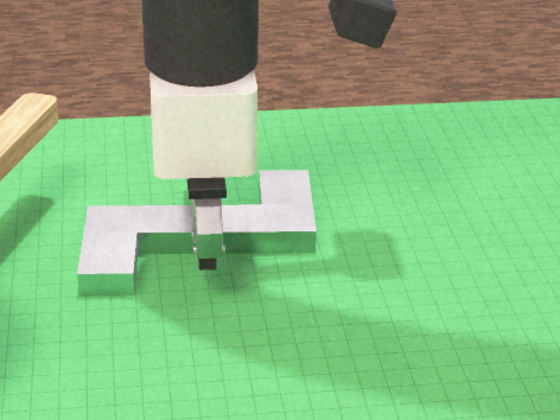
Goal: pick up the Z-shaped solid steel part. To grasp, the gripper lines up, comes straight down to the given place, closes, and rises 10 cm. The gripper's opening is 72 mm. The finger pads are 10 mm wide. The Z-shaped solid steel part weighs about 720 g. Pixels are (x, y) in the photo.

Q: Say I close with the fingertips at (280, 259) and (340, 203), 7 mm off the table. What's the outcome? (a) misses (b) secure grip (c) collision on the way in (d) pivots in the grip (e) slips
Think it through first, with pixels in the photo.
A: Way in: clear.
The fingers overlap it by 8 mm from their tips.
They meet a corner or a slope.
That's too steep for friction to hold.
Answer: e
